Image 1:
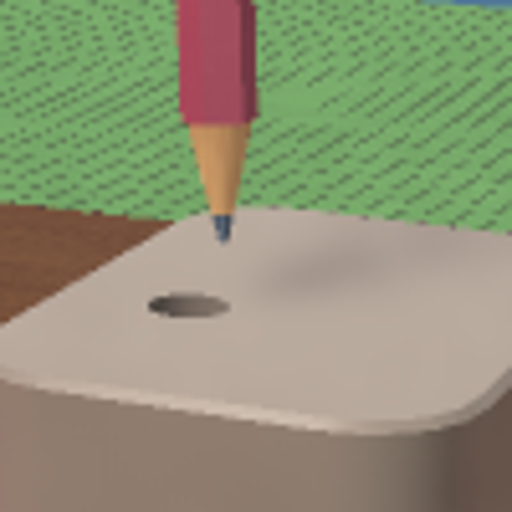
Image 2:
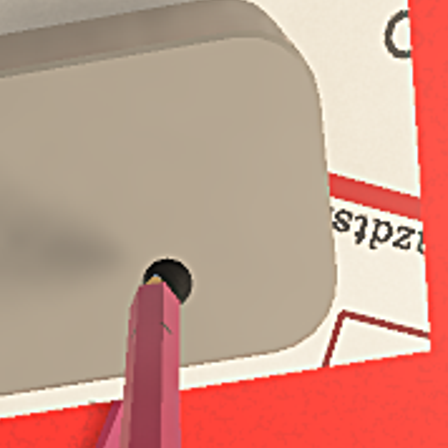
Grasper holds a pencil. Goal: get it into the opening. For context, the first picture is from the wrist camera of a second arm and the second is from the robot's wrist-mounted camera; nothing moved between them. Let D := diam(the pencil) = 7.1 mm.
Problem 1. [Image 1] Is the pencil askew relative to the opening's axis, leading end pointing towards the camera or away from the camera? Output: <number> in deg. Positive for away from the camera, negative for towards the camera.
-3

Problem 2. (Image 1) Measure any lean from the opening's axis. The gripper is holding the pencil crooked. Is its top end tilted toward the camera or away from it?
away

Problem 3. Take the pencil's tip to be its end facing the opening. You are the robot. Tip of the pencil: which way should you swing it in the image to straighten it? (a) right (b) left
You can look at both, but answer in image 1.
b

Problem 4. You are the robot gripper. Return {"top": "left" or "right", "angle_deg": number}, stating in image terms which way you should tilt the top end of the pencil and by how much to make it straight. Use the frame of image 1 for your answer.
{"top": "right", "angle_deg": 3}

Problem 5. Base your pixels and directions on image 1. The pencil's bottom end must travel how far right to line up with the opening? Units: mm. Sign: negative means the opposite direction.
-3

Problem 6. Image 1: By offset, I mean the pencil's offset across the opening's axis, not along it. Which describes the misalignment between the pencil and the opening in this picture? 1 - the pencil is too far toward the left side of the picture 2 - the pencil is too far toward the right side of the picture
2
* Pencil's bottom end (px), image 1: [223, 243]
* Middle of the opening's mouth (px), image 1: [188, 306]
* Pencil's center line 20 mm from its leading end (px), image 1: [216, 27]
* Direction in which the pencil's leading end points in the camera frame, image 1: [0.04, 0.96, 0.26]
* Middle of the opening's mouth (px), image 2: [167, 283]
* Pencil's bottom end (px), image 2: [155, 277]
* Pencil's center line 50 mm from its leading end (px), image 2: [150, 420]
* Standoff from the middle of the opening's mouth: 6 mm
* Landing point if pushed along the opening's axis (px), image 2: [155, 266]
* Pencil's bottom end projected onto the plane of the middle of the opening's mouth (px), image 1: [222, 306]

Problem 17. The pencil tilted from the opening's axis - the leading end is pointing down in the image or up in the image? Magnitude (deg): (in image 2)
Up, 4°
